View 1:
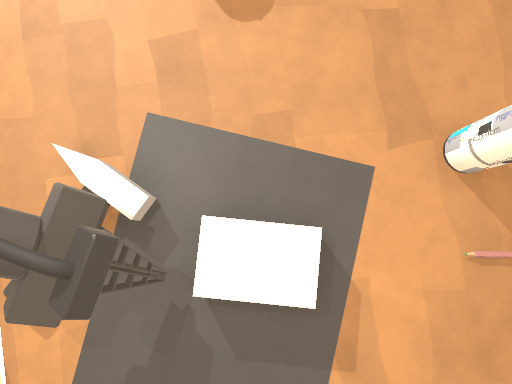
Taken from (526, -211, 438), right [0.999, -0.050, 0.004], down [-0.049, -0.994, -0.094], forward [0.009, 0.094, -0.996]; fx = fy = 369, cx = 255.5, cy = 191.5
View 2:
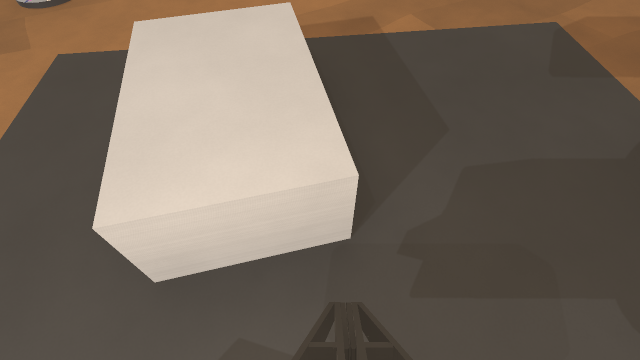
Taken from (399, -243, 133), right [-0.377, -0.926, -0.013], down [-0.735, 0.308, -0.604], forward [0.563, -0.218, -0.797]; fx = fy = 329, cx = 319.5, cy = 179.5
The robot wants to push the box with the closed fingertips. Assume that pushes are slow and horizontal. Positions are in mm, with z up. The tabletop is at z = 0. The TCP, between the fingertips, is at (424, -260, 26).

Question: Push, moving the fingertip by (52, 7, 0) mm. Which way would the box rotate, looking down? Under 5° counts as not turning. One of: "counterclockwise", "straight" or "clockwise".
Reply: straight

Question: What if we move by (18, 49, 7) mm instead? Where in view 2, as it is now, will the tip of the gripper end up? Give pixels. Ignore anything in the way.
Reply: (168, 310)
